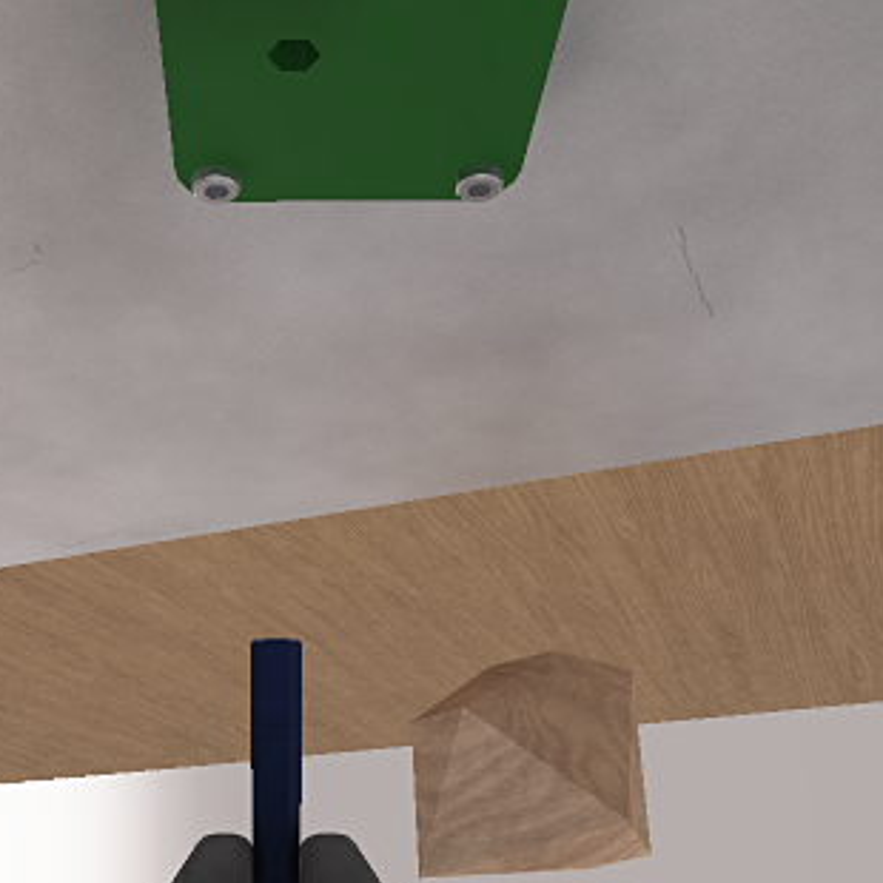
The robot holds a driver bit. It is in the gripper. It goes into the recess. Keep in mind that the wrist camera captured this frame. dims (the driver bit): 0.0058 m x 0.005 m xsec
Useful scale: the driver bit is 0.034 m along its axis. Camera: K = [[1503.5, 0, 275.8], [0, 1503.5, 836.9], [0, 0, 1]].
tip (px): (276, 639)
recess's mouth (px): (293, 55)
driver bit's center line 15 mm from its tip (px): (276, 770)
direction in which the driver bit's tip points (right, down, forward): [0.00, -0.99, -0.16]
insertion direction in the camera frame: [-0.01, -0.99, 0.15]
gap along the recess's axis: 70.8 mm
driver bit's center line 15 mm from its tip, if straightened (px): (277, 768)

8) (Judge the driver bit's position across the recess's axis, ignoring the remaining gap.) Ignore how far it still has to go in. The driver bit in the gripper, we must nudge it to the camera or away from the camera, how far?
To the camera, 2.8 mm.

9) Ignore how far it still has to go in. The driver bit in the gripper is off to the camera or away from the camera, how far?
Away from the camera, 2.8 mm.

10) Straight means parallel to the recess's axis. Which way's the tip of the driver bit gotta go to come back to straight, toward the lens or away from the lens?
Away

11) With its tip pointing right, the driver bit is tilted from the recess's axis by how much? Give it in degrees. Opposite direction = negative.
0.5

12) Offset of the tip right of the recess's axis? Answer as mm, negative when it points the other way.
-2.5

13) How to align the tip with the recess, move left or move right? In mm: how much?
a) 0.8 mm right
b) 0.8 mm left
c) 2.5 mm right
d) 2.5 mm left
c
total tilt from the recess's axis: 18.0°
